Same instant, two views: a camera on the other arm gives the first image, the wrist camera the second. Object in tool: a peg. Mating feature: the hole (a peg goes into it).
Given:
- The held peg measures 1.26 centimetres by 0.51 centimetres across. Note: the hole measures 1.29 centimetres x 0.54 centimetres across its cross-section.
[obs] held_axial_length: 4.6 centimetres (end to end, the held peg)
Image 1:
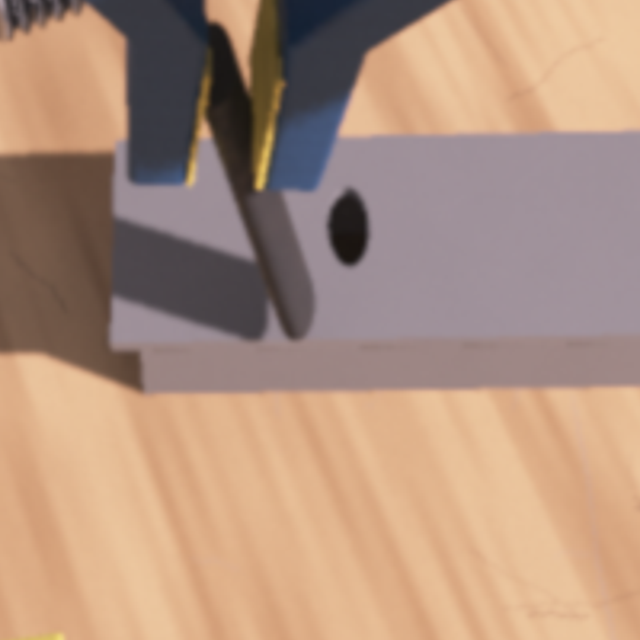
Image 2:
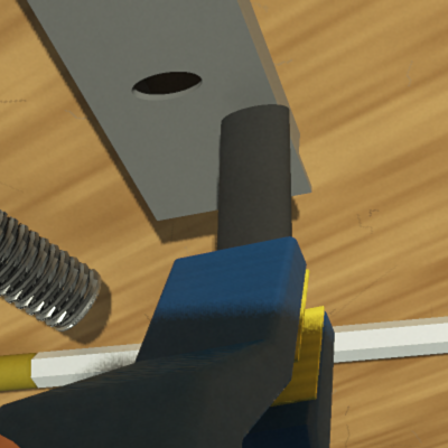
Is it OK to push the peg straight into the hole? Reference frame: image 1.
No. Swing the peg's tail end 11° right, pivoting on its tip. Move the peg 6.5 mm right and 14.3 mm to the far side. Then slide it straight in.
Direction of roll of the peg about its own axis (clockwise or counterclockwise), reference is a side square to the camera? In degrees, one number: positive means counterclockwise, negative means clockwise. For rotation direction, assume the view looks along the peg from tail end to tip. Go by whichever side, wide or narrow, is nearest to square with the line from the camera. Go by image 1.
-12
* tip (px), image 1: (294, 299)
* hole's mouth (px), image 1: (348, 226)
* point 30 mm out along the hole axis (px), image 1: (353, 73)
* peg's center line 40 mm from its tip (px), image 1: (225, 99)
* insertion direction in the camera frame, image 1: [0.05, 0.62, 0.78]
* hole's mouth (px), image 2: (166, 86)
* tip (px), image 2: (255, 116)
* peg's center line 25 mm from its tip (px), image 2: (254, 234)
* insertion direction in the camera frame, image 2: [-0.03, -0.74, 0.67]
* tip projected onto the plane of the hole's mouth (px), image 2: (256, 103)
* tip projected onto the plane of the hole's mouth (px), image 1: (294, 316)
